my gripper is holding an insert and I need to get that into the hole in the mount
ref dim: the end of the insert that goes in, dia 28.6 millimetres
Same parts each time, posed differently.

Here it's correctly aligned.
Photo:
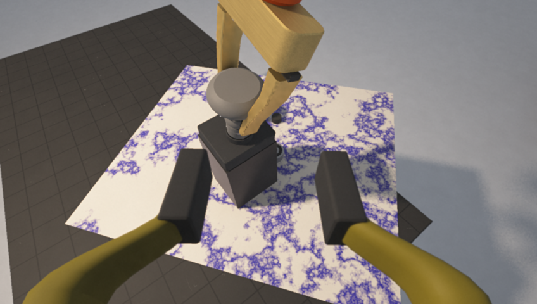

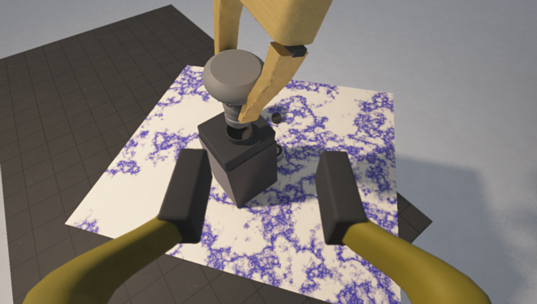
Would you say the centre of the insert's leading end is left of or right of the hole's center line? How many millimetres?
Left, 0.1 mm

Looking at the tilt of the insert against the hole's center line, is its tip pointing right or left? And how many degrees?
Right, 0.1°

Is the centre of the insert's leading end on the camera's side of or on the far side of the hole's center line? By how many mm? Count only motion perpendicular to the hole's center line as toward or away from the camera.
Far side, 0.1 mm

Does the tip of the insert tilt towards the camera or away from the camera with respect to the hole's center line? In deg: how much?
0.0°

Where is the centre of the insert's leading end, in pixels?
(238, 118)
